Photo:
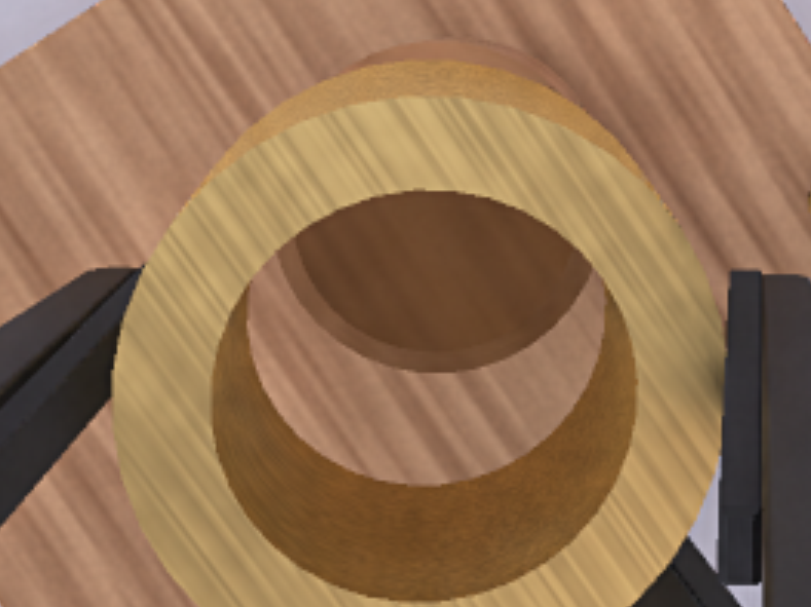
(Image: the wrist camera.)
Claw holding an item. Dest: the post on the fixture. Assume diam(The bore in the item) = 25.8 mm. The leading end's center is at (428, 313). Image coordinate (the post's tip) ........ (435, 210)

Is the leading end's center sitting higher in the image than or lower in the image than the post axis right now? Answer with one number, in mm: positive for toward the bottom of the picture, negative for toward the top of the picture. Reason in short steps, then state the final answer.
Leading end at (428, 313), post at (435, 210)
Gap along the axis ≈ 3.1 mm
Pushed straight on, it lands at (432, 306)
Its miss has a component of 95.5 px toward the bottom of the picture
Scale that way ≈ 13.39 px/mm
Offset = 95.5 / 13.39 = 7.1 mm
Answer: 7.1
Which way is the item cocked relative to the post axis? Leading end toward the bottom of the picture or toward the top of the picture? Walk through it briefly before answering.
Leading end at (428, 313)
20 mm back along its center line: (427, 389)
If it were straight, that would be at (396, 367)
The difference has a component of 23.3 px toward the bottom of the picture
At about 16.05 px/mm, that's 23.3 / 16.05 = 1.5 mm
Its back end leans asin(1.5 / 20) = 4° that way, so its leading end points toward the top of the picture
Answer: Up
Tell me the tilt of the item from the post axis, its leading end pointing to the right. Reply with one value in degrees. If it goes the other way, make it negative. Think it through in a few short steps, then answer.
Leading end at (428, 313)
20 mm back along its center line: (427, 389)
If it were straight, that would be at (396, 367)
The difference has a component of 30.6 px to the right
At about 16.25 px/mm, that's 30.6 / 16.25 = 1.9 mm
Its back end leans asin(1.9 / 20) = 5° that way, so its leading end points to the left
Answer: -5
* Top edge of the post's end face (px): (434, 68)
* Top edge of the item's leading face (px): (427, 59)
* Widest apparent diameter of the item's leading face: 517 px
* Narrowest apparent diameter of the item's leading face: 496 px
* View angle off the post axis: 8°
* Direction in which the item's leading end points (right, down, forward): [-0.14, -0.10, 0.98]
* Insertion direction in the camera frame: [-0.05, -0.03, 1.00]
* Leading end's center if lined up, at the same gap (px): (431, 215)
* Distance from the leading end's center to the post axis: 7.1 mm
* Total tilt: 7°
